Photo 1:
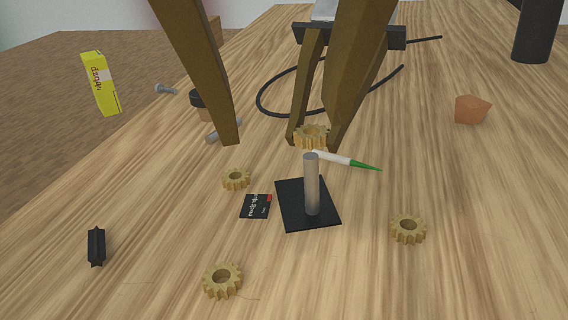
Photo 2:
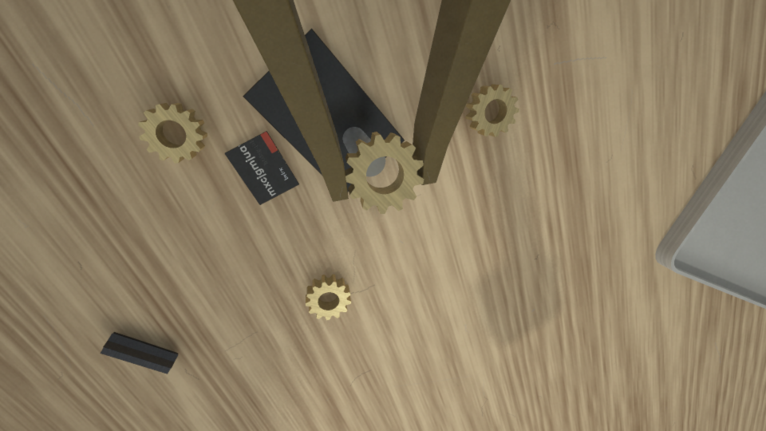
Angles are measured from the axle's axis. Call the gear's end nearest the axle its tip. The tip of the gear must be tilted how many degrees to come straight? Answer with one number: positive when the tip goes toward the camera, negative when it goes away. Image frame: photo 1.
-3°
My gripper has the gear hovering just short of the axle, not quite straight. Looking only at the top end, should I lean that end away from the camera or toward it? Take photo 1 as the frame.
Toward the camera.
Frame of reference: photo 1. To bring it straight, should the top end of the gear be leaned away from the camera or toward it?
Lean it 3 degrees toward the camera.
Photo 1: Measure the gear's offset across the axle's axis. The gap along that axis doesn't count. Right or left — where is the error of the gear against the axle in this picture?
Right
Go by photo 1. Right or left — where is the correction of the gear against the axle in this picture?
Left
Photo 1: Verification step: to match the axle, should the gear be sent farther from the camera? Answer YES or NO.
YES
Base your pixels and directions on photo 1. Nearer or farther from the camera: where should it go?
farther
